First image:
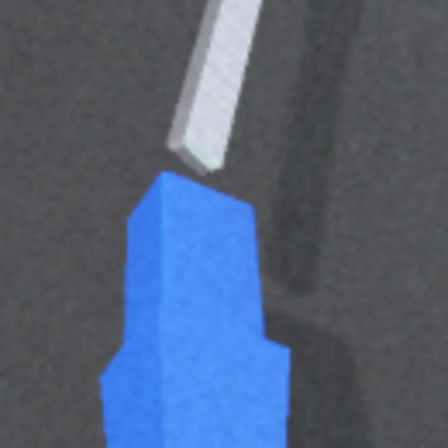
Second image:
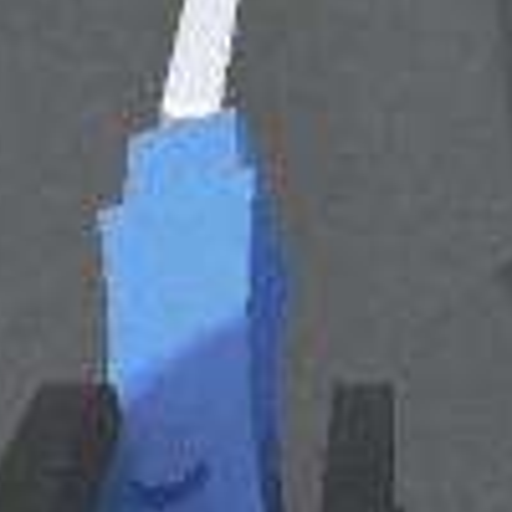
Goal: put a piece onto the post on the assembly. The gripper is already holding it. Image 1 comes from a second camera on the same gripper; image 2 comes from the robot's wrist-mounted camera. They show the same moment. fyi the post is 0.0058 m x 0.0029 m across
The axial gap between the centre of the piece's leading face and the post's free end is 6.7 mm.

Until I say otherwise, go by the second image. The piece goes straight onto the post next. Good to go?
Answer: No. Tilt the piece's tail end 4 degrees to the left and 12 degrees further from the camera, pivoting on its leading end. Twist it 18 degrees clockwise, as seen from its tail end. Move the piece 1.2 mm to the left and 0.5 mm further from the camera. Then slide it straight on.
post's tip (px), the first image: (192,160)
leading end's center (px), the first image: (190,213)
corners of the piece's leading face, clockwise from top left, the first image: (163,167), (255,205), (216,257), (125,221)
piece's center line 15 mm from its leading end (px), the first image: (194,327)
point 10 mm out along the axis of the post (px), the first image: (173,231)
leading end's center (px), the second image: (195,156)
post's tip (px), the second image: (190,121)
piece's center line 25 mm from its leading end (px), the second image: (195,274)
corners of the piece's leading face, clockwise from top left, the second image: (129,135), (238,104), (261,176), (153,208)
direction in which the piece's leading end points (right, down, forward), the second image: [-0.12, -0.27, 0.96]
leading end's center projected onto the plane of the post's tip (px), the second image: (202,118)
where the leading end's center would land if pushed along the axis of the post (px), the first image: (202,166)
